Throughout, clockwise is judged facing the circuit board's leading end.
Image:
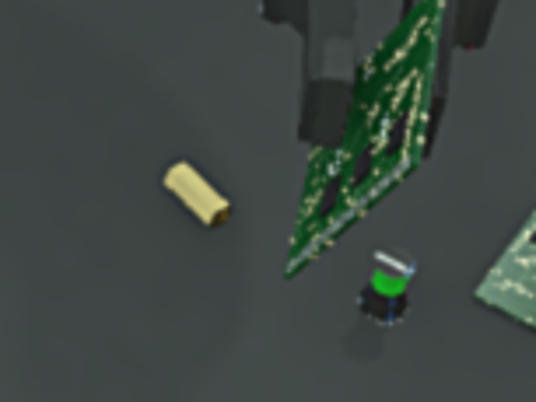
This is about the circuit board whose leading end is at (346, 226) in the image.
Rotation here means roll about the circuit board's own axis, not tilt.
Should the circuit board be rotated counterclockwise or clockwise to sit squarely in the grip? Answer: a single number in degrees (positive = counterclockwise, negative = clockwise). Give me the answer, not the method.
25.3
